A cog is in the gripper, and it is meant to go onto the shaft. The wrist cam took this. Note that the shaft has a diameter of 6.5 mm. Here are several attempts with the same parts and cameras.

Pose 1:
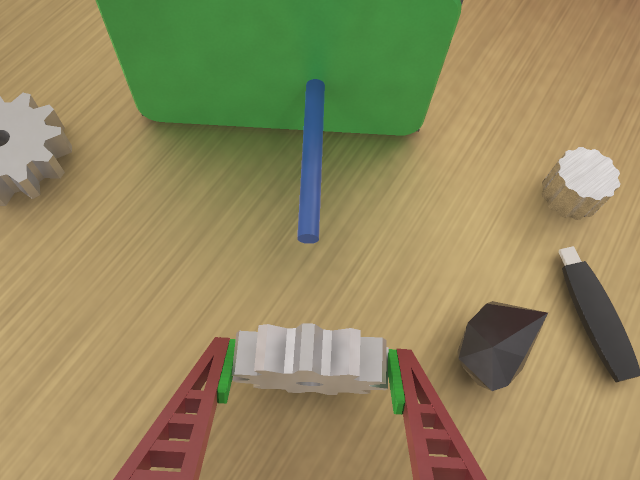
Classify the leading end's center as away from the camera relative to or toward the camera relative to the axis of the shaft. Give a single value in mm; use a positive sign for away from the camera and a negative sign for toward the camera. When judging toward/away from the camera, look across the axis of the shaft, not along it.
-0.2

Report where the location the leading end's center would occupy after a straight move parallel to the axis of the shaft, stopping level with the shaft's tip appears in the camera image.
(316, 238)

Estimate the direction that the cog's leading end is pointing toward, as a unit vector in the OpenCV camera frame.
[0.05, -0.92, 0.39]

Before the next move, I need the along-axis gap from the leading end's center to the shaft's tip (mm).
31.3 mm

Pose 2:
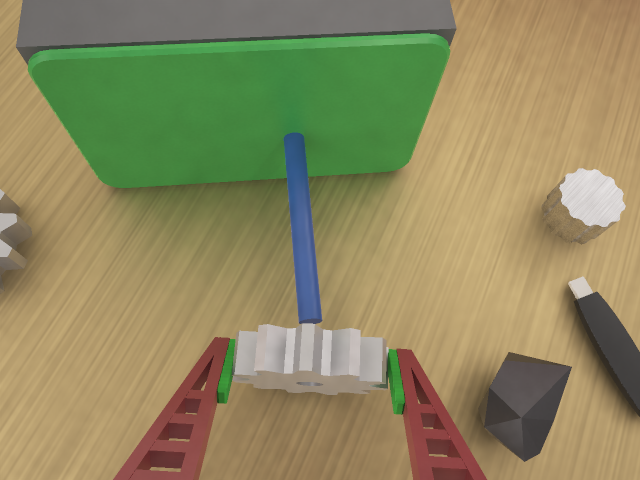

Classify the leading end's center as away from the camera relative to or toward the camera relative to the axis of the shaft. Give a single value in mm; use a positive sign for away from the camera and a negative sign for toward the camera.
1.7

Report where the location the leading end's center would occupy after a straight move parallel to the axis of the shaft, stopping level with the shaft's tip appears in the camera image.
(310, 323)

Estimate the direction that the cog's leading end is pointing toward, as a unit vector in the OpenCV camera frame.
[0.05, -0.92, 0.39]

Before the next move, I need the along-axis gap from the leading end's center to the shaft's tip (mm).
5.3 mm

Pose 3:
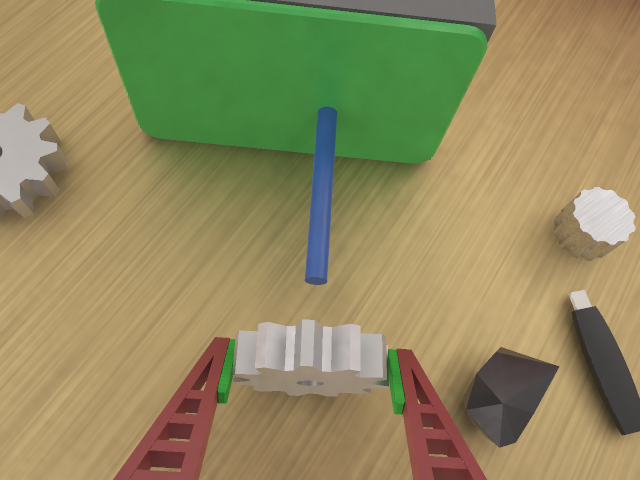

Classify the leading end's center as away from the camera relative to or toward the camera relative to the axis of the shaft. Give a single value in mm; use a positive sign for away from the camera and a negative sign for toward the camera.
0.0

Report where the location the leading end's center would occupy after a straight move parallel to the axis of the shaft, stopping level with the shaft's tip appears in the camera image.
(315, 281)

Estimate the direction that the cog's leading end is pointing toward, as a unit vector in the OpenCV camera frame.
[0.03, -0.91, 0.42]

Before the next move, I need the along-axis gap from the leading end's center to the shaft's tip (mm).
17.6 mm

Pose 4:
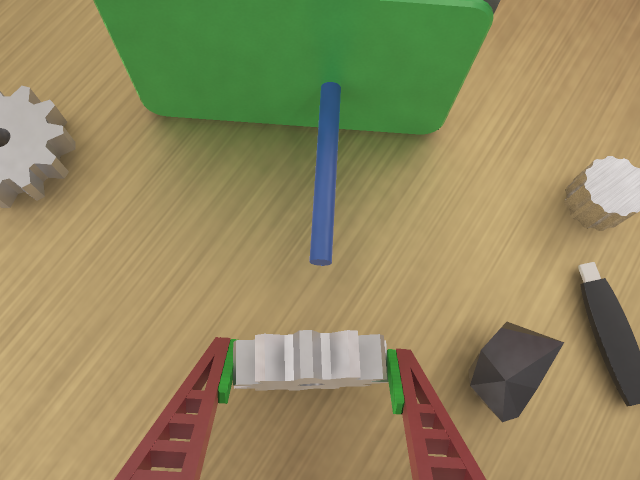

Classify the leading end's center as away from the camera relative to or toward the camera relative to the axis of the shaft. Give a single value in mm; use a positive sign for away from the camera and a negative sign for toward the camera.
-1.6

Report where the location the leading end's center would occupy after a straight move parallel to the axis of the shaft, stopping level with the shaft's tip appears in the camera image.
(315, 260)

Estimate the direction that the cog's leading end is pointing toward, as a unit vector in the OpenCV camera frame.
[-0.04, -0.95, 0.32]

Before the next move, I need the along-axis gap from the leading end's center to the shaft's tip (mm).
23.3 mm

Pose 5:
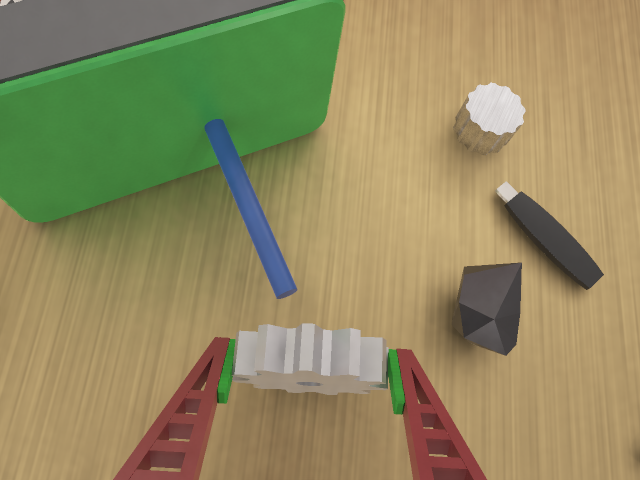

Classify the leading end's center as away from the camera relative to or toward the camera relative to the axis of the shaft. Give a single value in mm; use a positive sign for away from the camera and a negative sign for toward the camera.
-1.9

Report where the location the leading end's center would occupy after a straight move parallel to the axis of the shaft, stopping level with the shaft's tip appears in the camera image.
(289, 291)

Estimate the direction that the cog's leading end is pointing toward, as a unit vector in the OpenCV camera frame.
[0.05, -0.92, 0.39]

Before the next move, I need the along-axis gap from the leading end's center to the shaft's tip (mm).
15.5 mm

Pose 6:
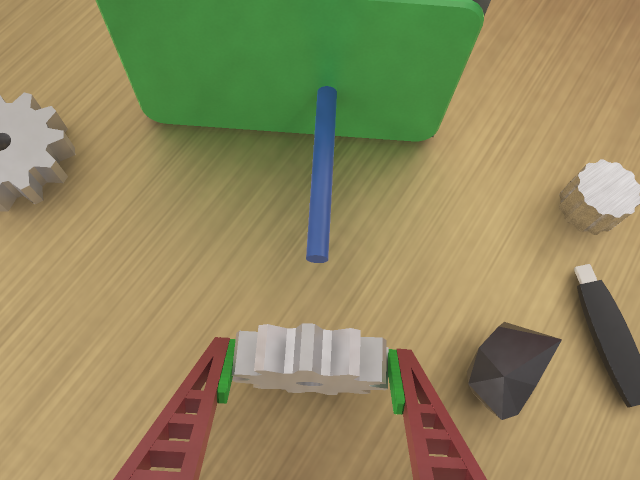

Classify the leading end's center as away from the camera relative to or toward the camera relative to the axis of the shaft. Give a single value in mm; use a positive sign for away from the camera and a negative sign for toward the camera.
0.0

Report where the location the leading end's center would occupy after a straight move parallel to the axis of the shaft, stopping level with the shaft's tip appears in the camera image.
(317, 259)

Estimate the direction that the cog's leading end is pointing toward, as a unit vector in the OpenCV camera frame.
[0.05, -0.92, 0.39]

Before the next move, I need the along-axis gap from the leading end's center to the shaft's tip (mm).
24.1 mm

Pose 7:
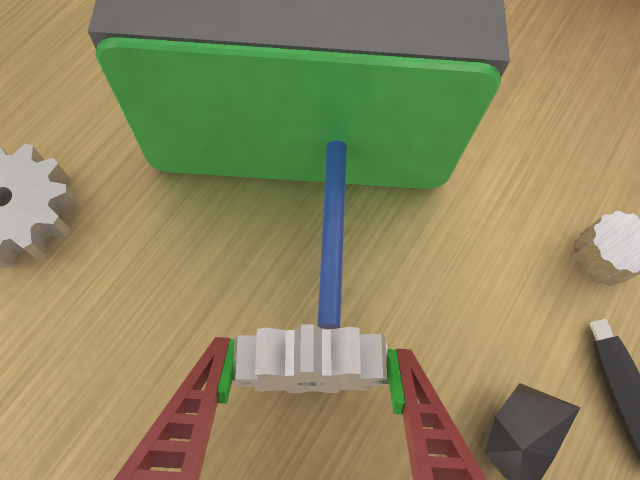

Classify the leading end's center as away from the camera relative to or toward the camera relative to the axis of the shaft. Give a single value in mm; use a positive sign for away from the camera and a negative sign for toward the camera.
-3.2

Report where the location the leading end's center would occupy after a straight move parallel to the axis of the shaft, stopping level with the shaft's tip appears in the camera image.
(312, 322)

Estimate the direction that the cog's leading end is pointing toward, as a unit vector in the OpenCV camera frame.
[0.00, -0.93, 0.38]

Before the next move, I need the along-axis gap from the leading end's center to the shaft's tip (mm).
5.4 mm

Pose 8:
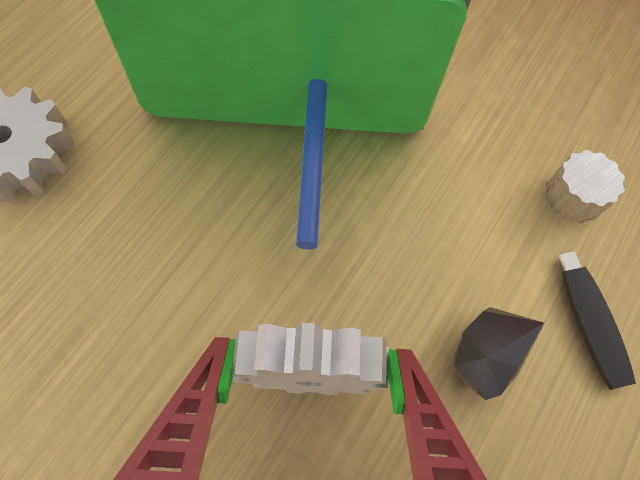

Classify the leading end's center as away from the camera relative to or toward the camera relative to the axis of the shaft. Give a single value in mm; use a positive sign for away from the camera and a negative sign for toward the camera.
-3.5

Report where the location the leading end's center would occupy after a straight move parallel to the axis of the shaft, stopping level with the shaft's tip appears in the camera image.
(318, 241)

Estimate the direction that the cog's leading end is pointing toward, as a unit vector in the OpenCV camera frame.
[0.05, -0.92, 0.39]

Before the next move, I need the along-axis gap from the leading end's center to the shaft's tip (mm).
29.6 mm
